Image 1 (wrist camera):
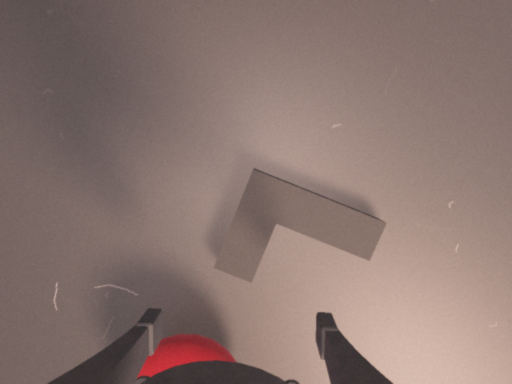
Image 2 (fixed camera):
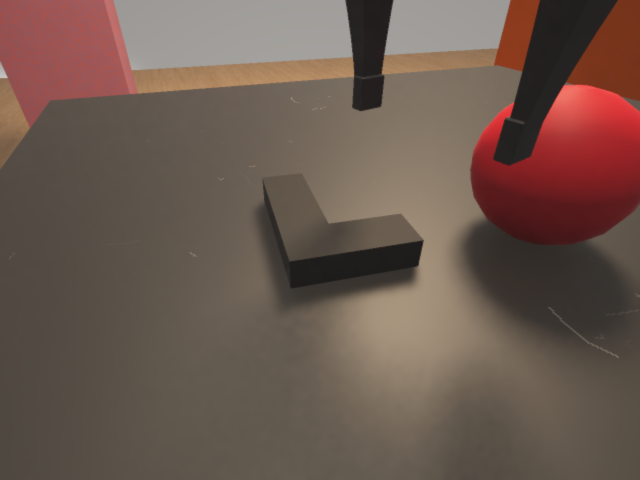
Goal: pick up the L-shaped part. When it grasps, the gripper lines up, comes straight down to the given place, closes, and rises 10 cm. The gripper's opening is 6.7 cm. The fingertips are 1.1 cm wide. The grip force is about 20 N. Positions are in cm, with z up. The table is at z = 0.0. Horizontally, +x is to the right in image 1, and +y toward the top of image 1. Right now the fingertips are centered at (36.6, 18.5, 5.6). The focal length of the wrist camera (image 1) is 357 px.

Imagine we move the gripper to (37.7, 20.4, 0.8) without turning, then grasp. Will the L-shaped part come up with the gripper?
No.

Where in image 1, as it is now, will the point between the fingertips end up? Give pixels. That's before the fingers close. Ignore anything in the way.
(264, 251)

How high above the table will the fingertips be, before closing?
0.8 cm

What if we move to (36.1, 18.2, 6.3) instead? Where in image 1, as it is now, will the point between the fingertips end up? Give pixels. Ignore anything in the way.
(226, 339)

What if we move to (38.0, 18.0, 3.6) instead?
(271, 315)
